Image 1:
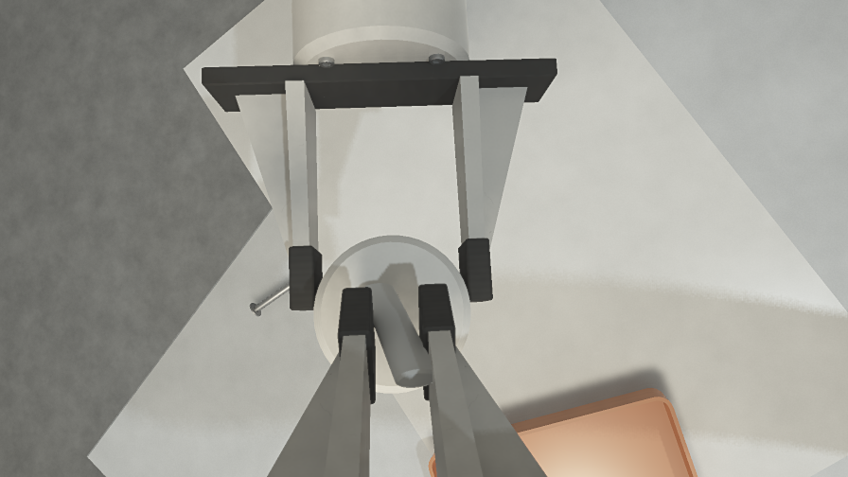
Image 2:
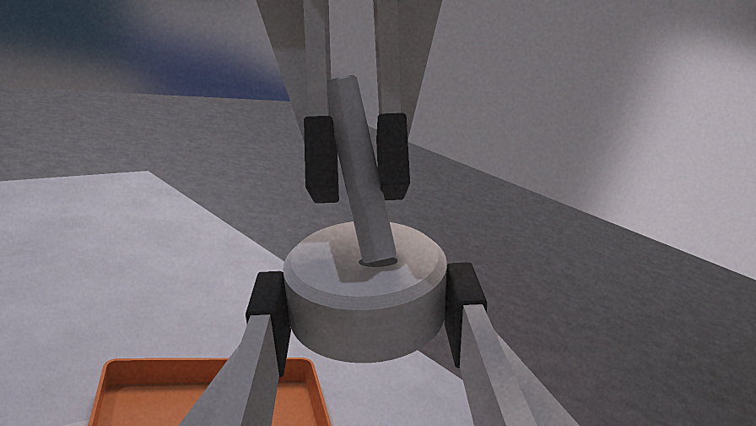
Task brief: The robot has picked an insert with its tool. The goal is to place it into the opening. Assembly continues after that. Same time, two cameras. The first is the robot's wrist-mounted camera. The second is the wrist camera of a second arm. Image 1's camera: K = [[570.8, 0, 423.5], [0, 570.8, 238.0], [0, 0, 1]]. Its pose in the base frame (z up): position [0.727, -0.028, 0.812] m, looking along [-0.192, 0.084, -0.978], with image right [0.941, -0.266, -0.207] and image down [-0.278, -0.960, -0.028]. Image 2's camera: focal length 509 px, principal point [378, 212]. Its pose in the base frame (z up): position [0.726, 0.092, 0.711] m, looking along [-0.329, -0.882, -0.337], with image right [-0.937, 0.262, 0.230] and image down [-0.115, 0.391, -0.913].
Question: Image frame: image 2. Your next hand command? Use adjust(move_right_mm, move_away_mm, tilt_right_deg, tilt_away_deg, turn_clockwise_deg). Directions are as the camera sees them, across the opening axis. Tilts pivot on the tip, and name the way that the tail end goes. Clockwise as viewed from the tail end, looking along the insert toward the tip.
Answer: adjust(-0.5, 2.4, 11, -25, 0)
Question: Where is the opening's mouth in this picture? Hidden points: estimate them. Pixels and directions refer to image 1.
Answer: [379, 297]
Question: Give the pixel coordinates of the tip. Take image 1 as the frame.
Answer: [377, 289]
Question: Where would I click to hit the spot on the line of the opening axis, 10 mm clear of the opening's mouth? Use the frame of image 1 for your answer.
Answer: [378, 297]
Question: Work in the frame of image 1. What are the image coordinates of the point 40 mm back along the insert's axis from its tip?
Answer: [407, 356]
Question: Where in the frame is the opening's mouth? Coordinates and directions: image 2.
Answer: [378, 261]
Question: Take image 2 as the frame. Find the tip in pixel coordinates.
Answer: [380, 259]
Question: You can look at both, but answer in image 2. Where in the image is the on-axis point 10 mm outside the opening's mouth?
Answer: [377, 229]
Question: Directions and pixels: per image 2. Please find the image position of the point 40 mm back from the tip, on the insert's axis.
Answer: [347, 114]
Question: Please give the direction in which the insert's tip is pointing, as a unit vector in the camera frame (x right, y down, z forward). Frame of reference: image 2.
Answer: [0.22, 0.98, 0.01]
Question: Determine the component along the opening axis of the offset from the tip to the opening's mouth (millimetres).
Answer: 2.0 mm
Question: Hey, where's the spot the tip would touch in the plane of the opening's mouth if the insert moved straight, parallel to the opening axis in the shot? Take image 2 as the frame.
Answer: [380, 266]
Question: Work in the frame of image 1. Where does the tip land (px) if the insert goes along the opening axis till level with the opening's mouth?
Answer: [377, 289]
